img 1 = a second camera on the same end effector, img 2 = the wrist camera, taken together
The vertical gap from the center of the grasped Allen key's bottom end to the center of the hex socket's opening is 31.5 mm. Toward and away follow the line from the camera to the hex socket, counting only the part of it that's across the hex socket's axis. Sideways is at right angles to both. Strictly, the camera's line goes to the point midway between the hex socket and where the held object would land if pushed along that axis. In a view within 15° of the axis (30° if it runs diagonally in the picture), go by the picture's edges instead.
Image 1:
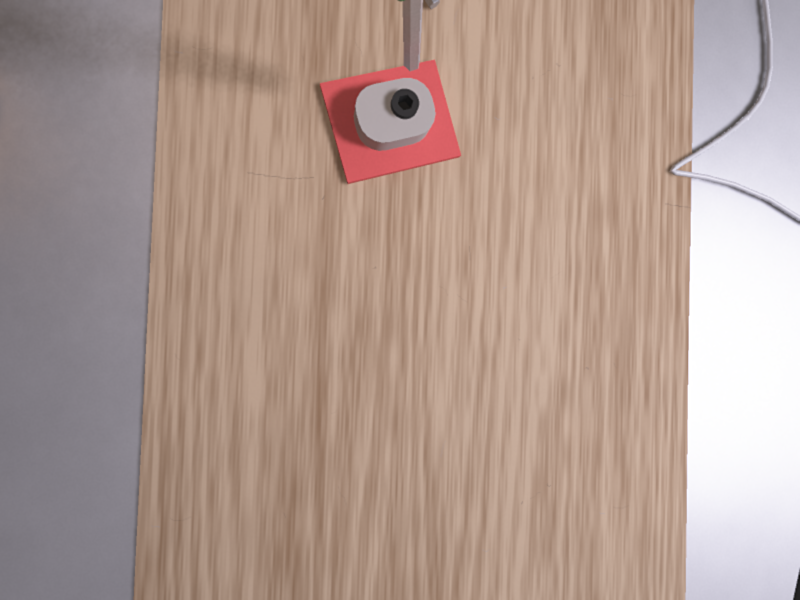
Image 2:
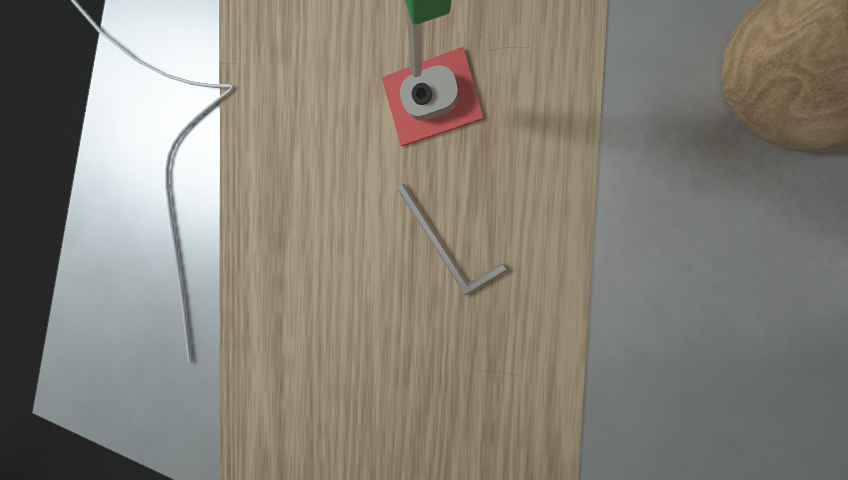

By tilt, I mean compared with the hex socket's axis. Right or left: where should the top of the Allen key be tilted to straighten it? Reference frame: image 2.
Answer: left
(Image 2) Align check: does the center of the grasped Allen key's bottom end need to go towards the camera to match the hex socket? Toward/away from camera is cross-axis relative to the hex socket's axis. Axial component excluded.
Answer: No
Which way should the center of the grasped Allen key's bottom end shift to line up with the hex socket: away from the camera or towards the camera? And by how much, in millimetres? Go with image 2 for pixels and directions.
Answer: Away, 1.9 mm
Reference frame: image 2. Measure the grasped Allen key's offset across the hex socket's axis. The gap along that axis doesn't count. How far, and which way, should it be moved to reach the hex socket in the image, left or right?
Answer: 2.7 mm left
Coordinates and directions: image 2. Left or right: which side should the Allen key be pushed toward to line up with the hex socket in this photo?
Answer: left
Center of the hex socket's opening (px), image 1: (405, 102)
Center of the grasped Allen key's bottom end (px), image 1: (411, 63)
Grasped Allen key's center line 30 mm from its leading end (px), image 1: (412, 17)
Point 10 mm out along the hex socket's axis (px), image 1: (409, 92)
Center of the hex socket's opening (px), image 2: (421, 93)
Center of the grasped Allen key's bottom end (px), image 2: (416, 71)
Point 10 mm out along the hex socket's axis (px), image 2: (418, 86)
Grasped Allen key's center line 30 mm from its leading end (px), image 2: (415, 39)
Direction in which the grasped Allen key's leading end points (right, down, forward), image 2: [0.02, -0.01, 1.00]
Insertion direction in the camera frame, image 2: [0.19, -0.05, 0.98]
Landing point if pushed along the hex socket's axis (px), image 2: (426, 93)
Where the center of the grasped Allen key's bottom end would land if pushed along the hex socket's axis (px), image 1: (397, 100)
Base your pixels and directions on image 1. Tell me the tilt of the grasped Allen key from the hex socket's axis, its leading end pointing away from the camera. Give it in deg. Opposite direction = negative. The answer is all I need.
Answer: +6
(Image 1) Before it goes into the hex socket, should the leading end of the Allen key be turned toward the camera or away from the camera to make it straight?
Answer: toward
